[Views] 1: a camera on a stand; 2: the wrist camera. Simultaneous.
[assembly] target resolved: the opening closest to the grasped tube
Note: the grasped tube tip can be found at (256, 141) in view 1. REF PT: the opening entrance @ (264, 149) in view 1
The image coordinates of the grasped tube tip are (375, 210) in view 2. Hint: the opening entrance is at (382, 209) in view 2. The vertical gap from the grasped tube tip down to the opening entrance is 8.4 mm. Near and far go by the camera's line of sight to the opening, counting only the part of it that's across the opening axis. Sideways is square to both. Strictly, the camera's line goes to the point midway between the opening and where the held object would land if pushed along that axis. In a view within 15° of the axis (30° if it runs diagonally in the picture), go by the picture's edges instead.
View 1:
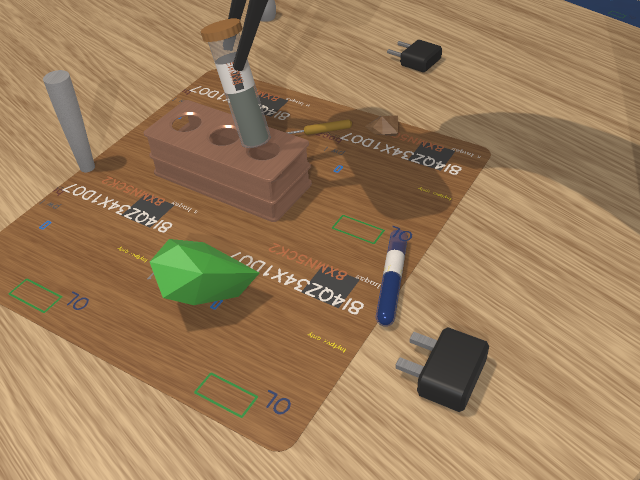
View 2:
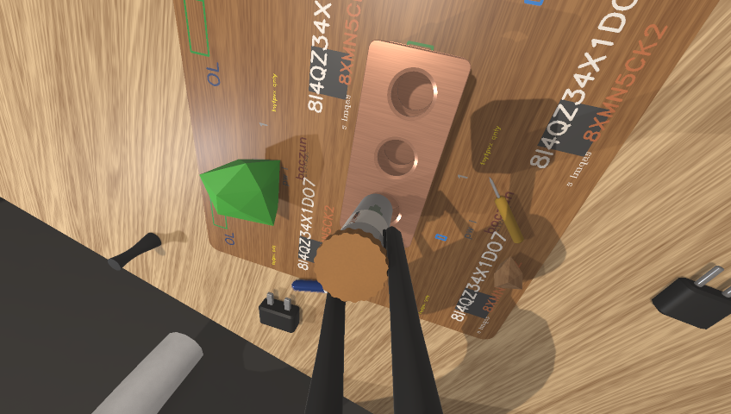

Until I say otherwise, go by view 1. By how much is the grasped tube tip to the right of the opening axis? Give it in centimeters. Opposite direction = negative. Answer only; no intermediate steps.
-0.5

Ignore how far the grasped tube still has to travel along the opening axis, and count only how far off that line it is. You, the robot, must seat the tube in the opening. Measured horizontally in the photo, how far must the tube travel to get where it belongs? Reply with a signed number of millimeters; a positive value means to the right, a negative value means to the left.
+5 mm

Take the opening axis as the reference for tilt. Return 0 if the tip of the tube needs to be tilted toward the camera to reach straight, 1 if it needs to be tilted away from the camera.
1

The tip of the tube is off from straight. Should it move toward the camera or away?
away
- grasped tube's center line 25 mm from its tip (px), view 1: (247, 111)
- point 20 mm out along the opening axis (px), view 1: (261, 127)
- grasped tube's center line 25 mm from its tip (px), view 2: (371, 220)
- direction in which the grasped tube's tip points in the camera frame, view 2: [0.14, -0.26, 0.96]
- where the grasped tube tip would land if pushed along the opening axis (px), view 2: (378, 204)
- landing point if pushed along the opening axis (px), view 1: (257, 150)

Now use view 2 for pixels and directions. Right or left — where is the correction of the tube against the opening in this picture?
Right

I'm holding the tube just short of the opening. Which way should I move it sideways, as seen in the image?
Right.

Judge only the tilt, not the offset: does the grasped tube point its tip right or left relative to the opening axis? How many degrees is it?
1° left

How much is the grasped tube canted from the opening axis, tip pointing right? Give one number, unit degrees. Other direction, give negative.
-1

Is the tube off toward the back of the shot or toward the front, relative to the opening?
Toward the front

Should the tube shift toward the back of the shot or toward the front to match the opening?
Toward the back
